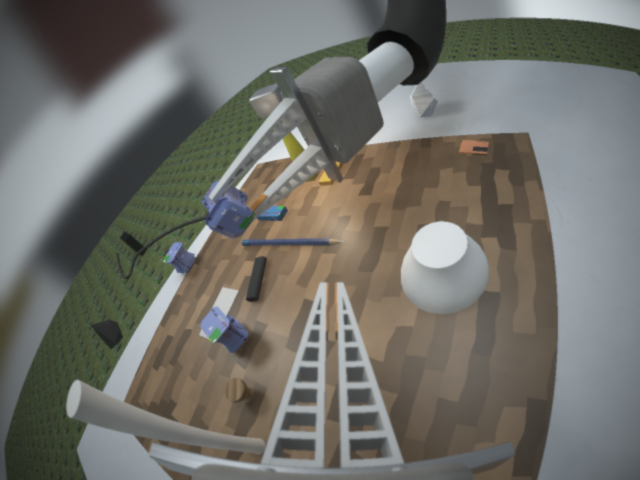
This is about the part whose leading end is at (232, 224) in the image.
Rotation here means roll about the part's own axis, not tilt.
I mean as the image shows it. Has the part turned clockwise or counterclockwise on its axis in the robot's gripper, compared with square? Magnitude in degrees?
counterclockwise, 19 degrees
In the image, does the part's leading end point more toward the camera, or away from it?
toward
